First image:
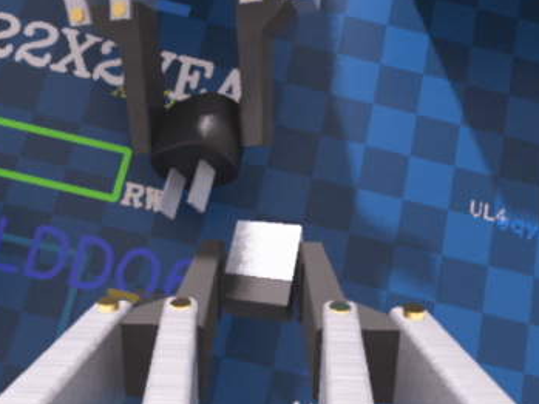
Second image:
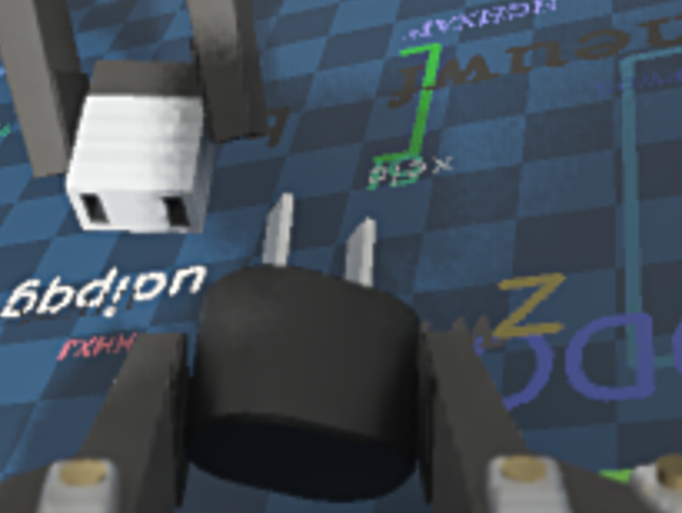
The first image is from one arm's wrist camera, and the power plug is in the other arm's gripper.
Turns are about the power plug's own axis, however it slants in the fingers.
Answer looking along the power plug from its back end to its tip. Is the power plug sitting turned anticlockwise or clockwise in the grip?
Clockwise
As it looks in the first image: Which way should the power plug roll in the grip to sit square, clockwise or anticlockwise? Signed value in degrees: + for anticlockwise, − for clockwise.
-22
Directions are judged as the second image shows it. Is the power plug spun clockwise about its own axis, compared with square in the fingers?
Yes
